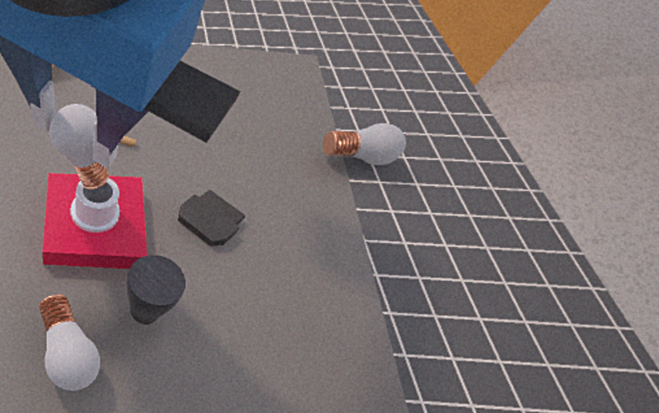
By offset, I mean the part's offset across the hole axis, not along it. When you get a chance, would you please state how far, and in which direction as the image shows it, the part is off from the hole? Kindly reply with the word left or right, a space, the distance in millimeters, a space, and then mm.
left 1.7 mm

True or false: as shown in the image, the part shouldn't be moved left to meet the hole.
True

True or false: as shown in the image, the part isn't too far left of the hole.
False

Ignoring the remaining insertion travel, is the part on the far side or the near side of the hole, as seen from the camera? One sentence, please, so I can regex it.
It is on the far side.

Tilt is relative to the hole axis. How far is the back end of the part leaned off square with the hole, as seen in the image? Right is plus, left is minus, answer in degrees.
-23°

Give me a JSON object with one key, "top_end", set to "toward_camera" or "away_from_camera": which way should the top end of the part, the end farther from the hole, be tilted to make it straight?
{"top_end": "toward_camera"}
